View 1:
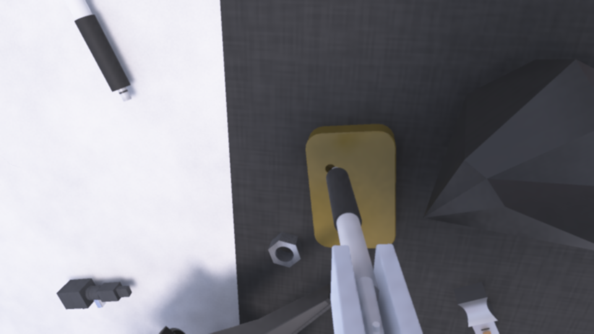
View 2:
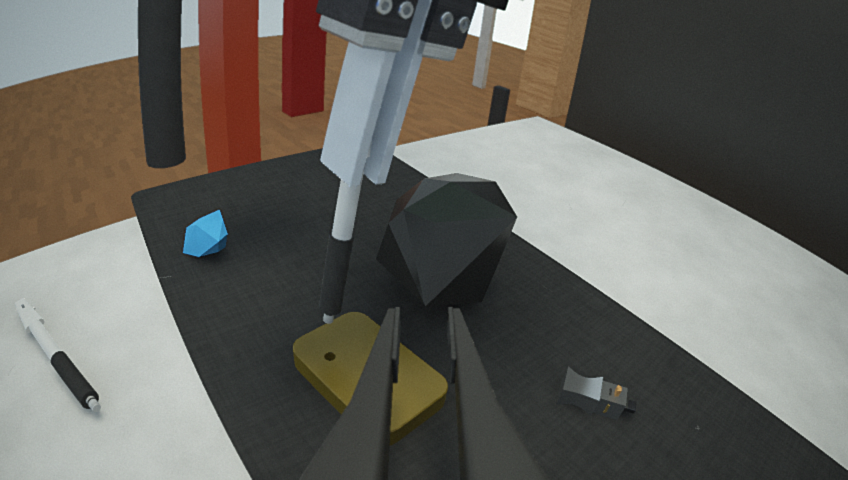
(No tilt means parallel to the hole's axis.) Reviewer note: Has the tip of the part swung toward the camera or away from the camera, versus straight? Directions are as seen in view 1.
The tip has swung 2° away from the camera.
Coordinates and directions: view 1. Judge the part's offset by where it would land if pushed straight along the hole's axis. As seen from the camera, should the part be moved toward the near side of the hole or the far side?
far
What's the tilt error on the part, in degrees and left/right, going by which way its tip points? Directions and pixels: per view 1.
10° left
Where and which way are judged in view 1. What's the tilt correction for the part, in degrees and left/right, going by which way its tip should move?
10° right
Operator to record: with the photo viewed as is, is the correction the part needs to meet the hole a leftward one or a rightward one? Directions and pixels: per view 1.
Leftward
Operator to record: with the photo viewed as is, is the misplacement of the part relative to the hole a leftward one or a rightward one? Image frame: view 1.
Rightward
